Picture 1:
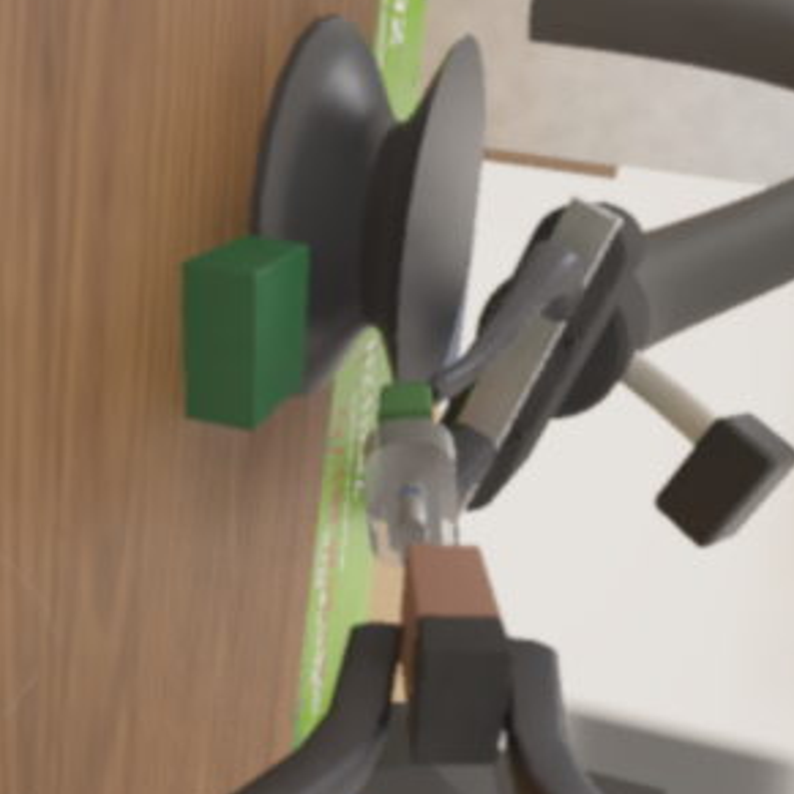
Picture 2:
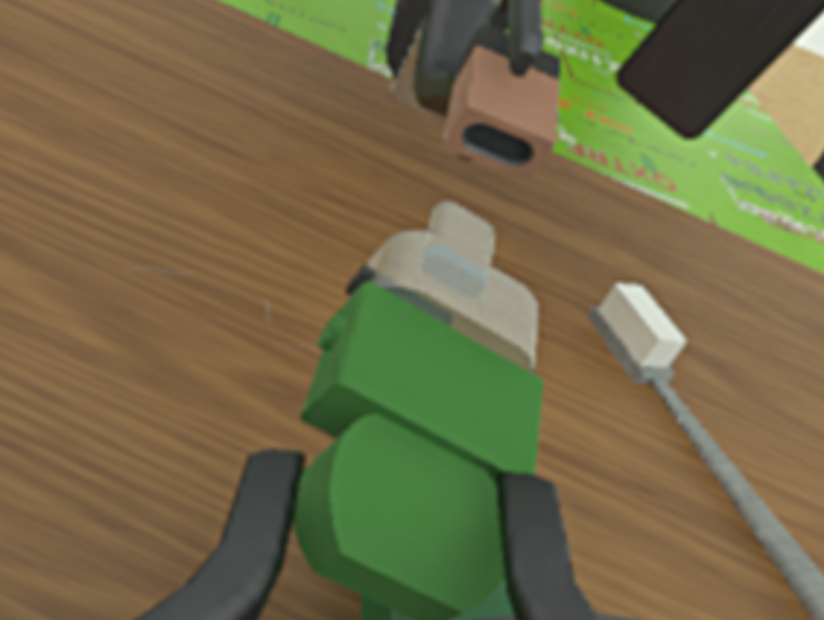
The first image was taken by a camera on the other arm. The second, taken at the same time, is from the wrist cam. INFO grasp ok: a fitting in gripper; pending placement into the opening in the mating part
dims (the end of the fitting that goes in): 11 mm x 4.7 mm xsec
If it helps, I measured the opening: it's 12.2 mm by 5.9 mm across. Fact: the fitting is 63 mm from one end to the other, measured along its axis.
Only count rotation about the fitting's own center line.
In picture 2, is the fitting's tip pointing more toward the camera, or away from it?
Away
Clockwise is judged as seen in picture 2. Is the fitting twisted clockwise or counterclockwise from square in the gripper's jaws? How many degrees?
Clockwise, 28 deg
